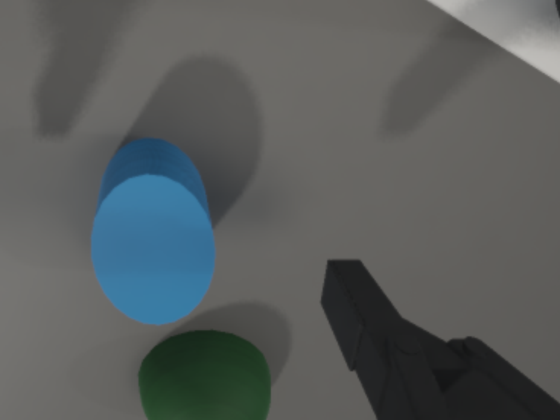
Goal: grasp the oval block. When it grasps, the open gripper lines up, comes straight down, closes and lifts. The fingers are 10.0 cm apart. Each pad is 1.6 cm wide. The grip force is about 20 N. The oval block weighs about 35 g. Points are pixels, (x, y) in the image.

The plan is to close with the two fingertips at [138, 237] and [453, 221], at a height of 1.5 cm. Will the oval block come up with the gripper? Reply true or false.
false
